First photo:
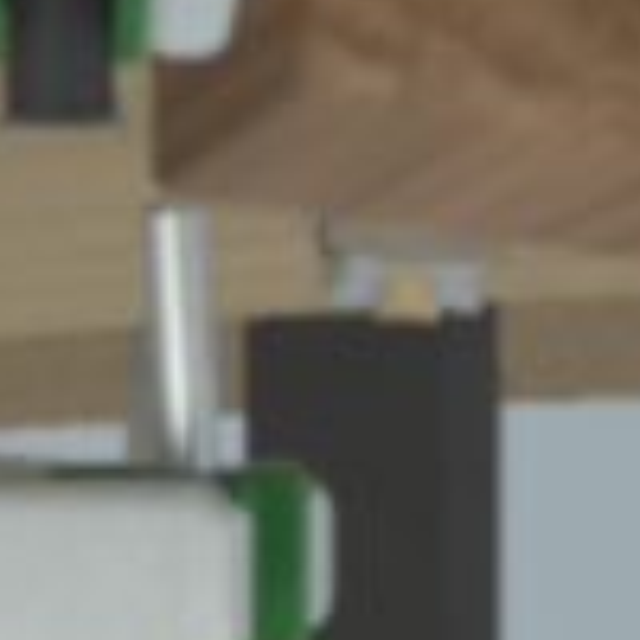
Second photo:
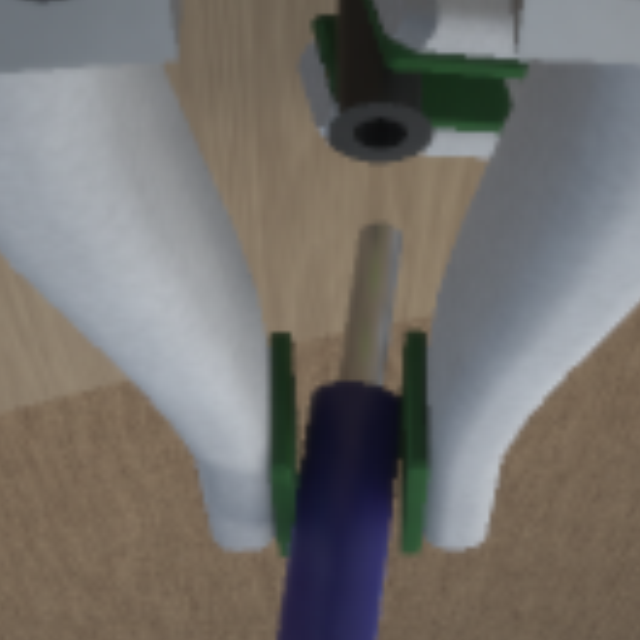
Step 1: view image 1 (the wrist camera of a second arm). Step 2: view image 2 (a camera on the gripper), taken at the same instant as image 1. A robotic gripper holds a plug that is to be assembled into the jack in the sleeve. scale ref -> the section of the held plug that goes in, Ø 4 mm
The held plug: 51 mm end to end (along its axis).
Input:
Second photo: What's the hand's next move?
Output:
Tilt the plug's back end 7 degrees right, pivoting on its tip. Move the plug 7.6 mm closer to the camera. Then guide it straight in.
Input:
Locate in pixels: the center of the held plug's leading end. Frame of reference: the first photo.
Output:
(170, 202)
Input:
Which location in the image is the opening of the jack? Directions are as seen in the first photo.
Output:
(61, 122)
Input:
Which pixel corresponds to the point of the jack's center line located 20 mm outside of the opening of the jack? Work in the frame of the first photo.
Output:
(67, 426)
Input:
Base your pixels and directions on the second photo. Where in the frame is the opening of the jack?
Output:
(380, 133)
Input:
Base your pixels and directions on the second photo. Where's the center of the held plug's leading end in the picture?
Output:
(381, 230)
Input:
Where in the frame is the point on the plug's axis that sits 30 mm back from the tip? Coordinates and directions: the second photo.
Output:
(340, 529)
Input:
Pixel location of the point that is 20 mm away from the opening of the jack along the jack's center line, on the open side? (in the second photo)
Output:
(382, 325)
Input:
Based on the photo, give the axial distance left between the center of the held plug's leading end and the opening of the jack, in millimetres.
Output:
5.6 mm
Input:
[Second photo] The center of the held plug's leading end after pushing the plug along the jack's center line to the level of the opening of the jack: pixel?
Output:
(380, 180)
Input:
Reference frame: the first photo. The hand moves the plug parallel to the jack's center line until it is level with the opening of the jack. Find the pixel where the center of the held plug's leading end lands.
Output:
(169, 115)
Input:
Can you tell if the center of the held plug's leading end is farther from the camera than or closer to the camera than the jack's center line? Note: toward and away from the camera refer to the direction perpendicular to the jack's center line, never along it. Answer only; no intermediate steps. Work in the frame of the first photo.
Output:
Closer
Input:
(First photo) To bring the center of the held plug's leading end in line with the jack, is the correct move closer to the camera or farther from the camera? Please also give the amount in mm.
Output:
Farther, 3.1 mm
